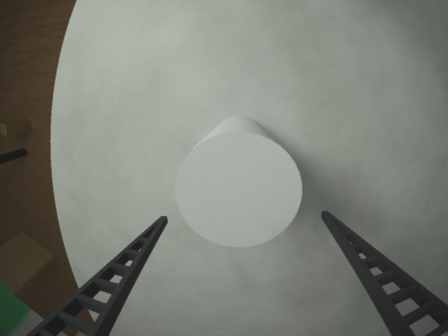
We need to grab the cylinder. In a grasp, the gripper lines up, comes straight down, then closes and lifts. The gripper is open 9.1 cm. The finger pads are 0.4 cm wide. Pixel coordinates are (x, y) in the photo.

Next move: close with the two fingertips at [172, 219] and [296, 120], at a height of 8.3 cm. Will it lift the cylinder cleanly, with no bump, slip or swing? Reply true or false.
true
